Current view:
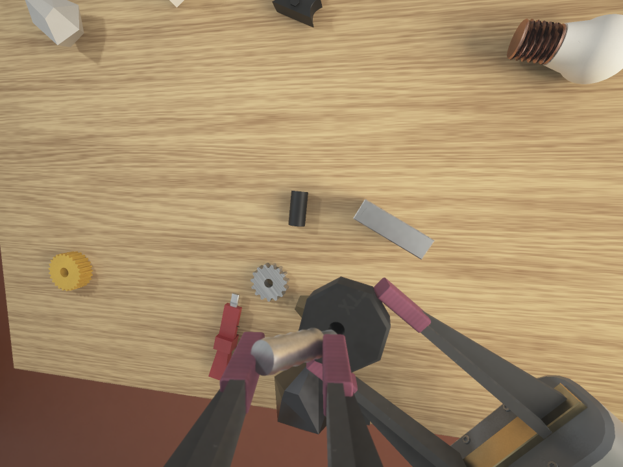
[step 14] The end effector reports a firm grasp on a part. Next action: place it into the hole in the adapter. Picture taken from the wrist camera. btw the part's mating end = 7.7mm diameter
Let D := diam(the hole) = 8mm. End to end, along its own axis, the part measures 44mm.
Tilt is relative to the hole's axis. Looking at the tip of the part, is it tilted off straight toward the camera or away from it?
Away

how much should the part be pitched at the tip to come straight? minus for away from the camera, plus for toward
+3°

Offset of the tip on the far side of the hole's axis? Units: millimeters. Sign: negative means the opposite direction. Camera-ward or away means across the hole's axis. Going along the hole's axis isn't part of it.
0.0

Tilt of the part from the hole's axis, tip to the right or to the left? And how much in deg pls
27 deg right

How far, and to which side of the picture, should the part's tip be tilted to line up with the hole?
27° to the left

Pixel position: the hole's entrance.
[336, 329]

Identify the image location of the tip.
[333, 337]

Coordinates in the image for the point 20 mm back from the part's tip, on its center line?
[306, 345]

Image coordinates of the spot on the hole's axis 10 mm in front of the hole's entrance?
[333, 338]

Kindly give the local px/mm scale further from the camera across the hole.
2.0

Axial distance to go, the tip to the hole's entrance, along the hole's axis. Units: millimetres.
9.3 mm

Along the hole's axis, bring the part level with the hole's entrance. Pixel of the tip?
[336, 329]
